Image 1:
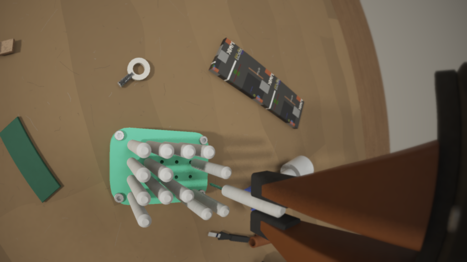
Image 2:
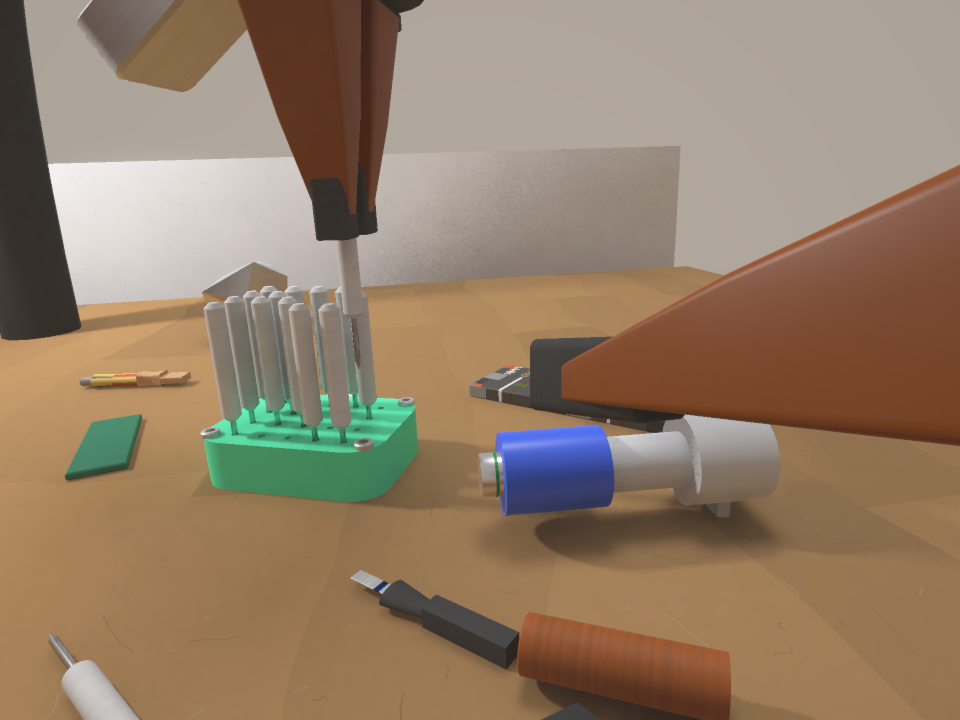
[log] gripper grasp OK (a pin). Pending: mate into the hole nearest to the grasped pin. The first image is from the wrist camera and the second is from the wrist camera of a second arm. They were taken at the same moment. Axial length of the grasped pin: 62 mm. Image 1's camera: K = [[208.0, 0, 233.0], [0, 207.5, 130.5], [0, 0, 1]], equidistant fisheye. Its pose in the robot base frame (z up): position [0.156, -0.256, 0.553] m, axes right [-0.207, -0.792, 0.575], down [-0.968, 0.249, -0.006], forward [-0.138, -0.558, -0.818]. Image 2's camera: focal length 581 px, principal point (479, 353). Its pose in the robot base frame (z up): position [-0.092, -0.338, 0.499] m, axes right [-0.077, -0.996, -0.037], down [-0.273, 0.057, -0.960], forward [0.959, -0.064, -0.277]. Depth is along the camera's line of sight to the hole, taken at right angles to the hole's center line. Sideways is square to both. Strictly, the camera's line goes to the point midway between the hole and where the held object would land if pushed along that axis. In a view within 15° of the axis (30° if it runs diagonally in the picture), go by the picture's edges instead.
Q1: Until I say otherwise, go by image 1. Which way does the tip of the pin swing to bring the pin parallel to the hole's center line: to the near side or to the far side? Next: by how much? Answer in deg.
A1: 0.3° to the near side
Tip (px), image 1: (209, 183)
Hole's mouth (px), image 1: (190, 176)
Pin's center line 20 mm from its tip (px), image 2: (353, 313)

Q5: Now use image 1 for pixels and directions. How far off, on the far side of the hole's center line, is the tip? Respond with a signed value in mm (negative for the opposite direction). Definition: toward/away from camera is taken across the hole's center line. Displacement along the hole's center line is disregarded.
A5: 2.9
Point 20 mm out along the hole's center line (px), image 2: (352, 378)
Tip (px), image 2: (358, 368)
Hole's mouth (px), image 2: (357, 429)
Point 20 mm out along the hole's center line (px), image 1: (202, 182)
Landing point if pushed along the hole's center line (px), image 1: (194, 176)
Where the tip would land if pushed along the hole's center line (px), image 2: (364, 430)

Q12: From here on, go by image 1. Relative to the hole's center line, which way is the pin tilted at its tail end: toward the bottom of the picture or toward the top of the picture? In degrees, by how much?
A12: 0.5° up

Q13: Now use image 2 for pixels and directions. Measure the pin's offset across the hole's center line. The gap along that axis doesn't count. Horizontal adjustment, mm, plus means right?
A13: -2.7 mm

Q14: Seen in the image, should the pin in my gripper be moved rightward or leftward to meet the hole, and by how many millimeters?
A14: Leftward, 2.7 mm

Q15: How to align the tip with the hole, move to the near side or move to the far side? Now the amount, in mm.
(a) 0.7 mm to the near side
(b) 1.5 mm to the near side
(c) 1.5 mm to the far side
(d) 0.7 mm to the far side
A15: c

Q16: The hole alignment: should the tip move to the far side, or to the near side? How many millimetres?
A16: 1.5 mm to the far side
